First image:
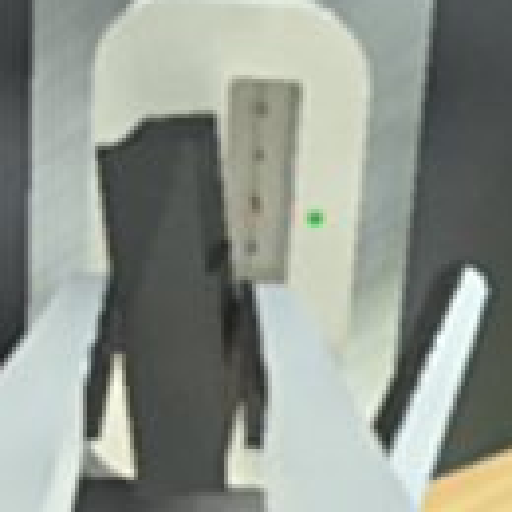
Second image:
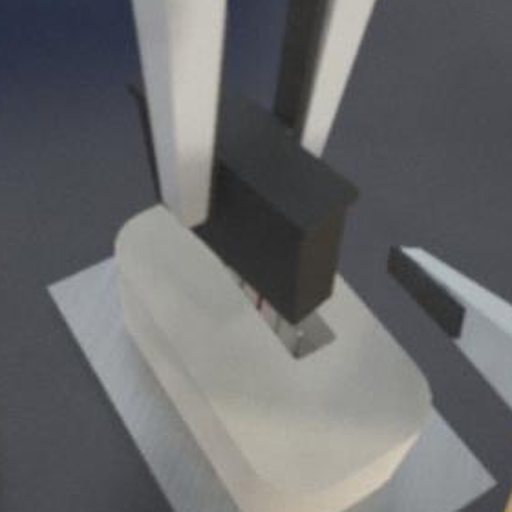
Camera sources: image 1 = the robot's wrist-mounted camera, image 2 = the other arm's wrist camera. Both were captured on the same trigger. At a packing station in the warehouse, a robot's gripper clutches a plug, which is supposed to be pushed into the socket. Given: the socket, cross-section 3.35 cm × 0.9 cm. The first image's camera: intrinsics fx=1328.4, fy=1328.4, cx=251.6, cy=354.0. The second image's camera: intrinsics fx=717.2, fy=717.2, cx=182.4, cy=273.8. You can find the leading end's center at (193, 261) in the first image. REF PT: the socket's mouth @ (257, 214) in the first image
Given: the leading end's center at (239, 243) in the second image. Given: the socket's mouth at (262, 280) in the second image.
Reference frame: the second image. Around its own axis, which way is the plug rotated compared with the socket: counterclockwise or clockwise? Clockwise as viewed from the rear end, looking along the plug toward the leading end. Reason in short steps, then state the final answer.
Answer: Across its leading end, its midline runs from (219, 259) to (259, 228)
Matched to the socket, that would run from (216, 256) to (262, 231)
So it's rolled about 9° counterclockwise
So: counterclockwise

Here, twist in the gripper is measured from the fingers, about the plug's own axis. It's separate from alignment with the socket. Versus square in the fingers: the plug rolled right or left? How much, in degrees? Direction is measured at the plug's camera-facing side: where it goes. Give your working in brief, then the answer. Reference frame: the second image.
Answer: Across its leading end, its midline runs from (219, 259) to (259, 228)
Square in the fingers, that would run from (216, 256) to (262, 231)
So it's rolled about 9° right
So: 9° right

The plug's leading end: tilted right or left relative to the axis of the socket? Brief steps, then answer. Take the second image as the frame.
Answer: Leading end at (239, 243)
20 mm back along its center line: (235, 159)
If it were straight, that would be at (247, 154)
The difference has a component of 10.9 px left
At about 7.46 px/mm, that's 10.9 / 7.46 = 1.5 mm
Its rear end leans asin(1.5 / 20) = 4° that way, so its leading end points right
So: right

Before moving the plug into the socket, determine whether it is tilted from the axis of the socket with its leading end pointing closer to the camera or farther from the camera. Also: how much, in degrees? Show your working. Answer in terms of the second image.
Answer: Leading end at (239, 243)
20 mm back along its center line: (235, 159)
If it were straight, that would be at (247, 154)
The difference has a component of 6.2 px closer to the camera
At about 5.45 px/mm, that's 6.2 / 5.45 = 1.1 mm
Its rear end leans asin(1.1 / 20) = 3° that way, so its leading end points farther from the camera
So: 3° farther

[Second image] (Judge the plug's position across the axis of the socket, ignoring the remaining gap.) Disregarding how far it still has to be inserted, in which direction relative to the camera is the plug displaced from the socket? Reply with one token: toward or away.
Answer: toward
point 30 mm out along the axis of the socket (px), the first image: (264, 275)
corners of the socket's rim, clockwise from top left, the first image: (229, 75), (304, 81), (283, 343), (213, 339)
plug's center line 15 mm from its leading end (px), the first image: (177, 297)
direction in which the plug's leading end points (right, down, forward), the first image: [0.07, -0.31, 0.95]
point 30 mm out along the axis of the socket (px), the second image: (279, 167)
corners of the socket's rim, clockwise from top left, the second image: (194, 228), (234, 209), (338, 338), (296, 362)
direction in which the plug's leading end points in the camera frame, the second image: [0.09, 0.53, 0.85]
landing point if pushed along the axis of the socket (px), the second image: (234, 305)
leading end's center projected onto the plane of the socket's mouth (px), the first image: (196, 225)

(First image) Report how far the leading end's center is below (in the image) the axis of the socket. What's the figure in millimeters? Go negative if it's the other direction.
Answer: 1.4
